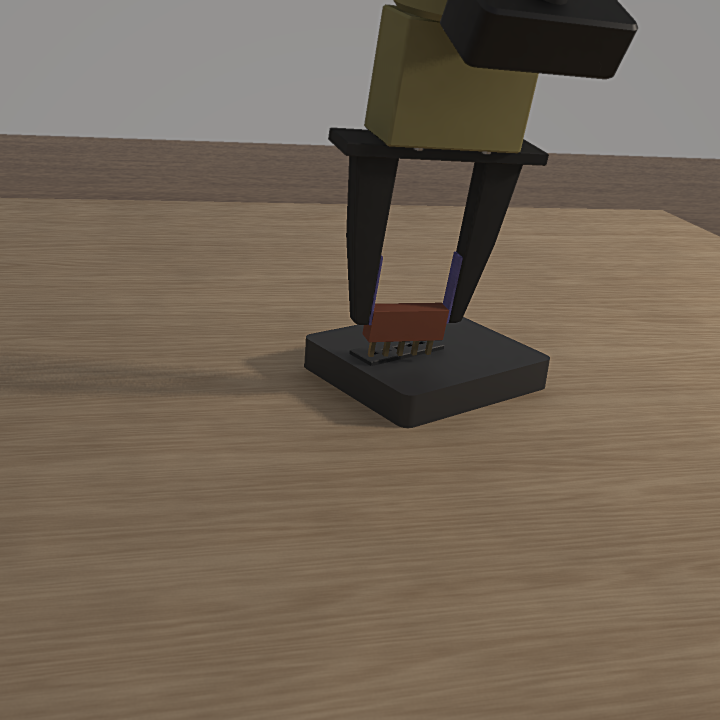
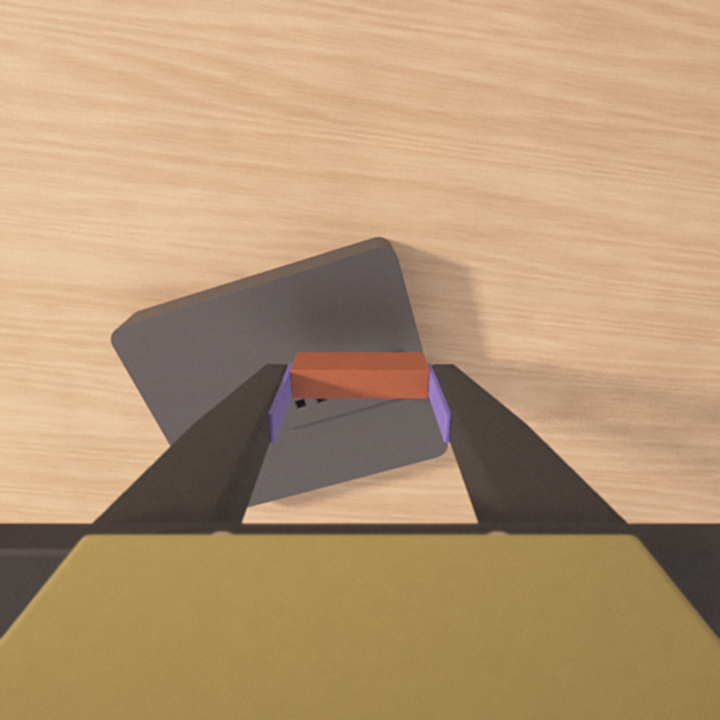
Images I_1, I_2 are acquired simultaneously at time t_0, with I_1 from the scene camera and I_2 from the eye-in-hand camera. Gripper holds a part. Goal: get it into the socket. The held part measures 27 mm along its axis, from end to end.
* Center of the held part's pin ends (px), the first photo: (399, 354)
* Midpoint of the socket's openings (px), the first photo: (397, 347)
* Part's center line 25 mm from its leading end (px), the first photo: (408, 310)
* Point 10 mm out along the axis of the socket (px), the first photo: (399, 329)
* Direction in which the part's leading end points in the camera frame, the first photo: [-0.15, 0.88, 0.45]
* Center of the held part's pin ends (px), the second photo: (359, 355)
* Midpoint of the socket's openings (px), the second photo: (342, 392)
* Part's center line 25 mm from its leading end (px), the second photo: (359, 382)
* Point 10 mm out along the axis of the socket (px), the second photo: (342, 406)
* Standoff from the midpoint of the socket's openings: 3 mm
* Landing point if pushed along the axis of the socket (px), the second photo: (359, 352)
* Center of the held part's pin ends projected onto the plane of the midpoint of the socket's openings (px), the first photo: (398, 360)
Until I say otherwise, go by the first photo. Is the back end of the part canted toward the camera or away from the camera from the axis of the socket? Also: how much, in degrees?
Toward, 5°
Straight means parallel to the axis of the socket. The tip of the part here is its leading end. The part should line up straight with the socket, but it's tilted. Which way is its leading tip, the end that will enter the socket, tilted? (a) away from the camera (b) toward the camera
a
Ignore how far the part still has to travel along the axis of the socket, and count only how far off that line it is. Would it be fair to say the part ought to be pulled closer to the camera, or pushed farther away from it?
pushed
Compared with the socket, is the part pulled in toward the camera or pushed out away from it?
Pulled in
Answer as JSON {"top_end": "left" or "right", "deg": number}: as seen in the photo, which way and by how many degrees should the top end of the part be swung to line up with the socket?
{"top_end": "left", "deg": 5}
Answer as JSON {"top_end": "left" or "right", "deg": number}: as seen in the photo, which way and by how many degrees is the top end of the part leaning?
{"top_end": "right", "deg": 5}
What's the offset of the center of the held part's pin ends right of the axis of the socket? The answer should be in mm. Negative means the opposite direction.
1
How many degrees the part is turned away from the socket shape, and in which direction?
17° clockwise
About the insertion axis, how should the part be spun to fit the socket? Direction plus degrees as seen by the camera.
CCW 17°
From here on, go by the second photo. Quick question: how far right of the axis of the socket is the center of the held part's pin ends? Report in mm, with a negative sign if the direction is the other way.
7
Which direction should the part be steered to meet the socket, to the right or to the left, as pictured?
It should be steered to the left.
